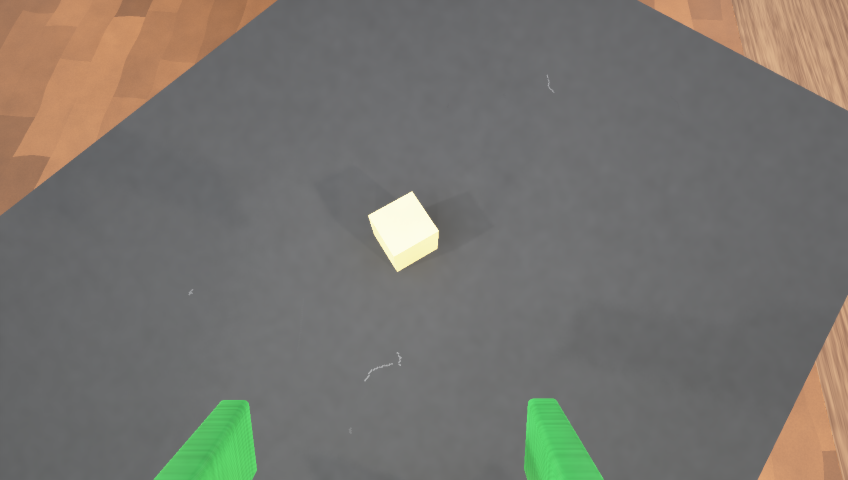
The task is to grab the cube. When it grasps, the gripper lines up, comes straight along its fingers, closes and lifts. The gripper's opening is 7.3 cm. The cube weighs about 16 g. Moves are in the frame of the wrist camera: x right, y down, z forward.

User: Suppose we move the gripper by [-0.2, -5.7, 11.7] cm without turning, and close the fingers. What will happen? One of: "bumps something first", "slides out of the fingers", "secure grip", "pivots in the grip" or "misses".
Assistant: secure grip
